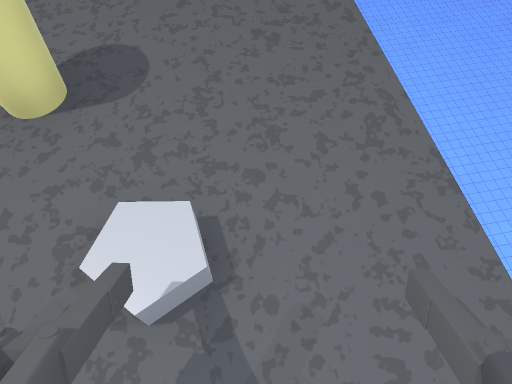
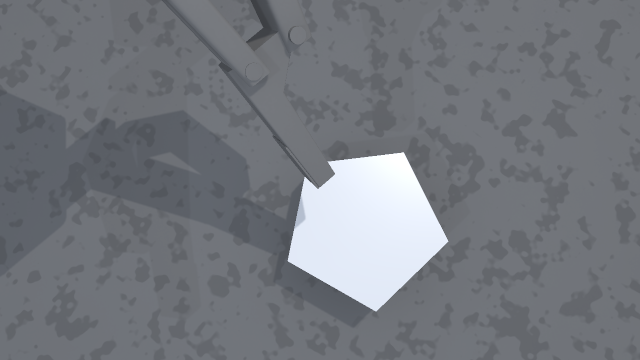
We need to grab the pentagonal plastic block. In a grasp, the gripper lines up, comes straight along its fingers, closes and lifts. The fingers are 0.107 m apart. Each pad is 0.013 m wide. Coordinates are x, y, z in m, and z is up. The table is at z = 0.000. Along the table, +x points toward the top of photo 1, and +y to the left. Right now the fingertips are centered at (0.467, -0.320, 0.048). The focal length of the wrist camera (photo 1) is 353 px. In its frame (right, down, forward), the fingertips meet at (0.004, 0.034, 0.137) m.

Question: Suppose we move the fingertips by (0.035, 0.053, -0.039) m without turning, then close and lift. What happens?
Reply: It's held firmly, and lifts cleanly.
